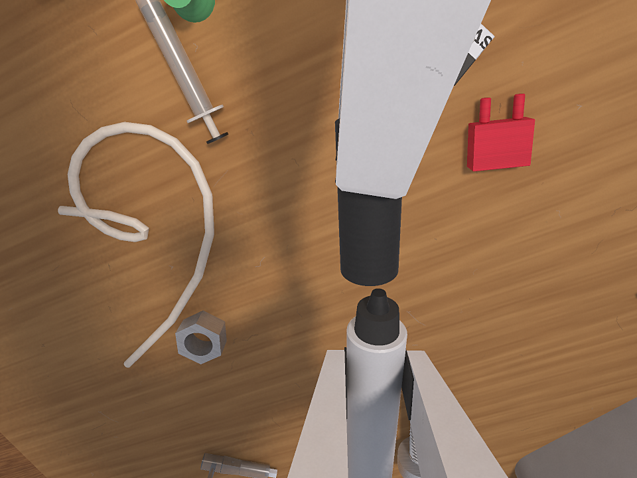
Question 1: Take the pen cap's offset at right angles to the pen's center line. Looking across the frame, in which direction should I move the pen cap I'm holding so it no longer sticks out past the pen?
To the right.
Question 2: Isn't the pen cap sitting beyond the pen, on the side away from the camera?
Yes
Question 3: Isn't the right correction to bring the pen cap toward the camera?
Yes
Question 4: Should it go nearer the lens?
Yes
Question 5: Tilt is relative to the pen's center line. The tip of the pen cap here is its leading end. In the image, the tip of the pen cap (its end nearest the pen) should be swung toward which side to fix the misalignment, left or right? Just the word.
left
